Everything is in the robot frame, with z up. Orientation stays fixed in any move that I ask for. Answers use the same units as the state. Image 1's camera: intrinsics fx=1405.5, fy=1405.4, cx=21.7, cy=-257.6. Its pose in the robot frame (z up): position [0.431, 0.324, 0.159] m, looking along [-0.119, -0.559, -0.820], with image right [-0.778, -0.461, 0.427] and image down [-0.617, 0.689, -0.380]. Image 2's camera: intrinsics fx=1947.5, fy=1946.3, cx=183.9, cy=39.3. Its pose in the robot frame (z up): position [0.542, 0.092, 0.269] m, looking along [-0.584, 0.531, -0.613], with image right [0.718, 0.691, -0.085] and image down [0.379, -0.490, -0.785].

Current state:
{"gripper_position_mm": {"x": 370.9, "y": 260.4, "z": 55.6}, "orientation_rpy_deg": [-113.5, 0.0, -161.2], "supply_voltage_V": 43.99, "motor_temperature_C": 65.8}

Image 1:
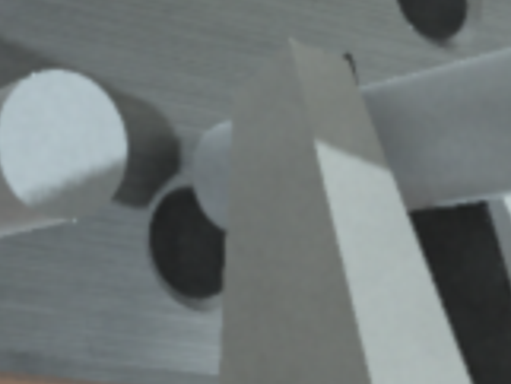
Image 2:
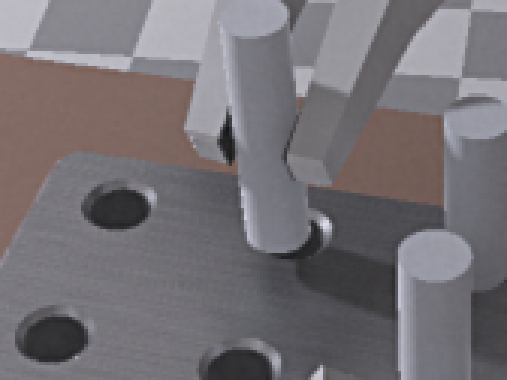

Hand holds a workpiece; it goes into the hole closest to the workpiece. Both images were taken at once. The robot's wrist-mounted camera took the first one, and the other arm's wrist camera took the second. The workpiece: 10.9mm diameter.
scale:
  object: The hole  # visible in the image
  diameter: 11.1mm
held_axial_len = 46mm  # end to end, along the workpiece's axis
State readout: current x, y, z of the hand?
{"x": 370.9, "y": 260.4, "z": 55.6}
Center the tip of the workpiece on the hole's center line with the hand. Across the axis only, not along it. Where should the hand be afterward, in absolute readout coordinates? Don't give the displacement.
{"x": 369.1, "y": 265.8, "z": 55.6}
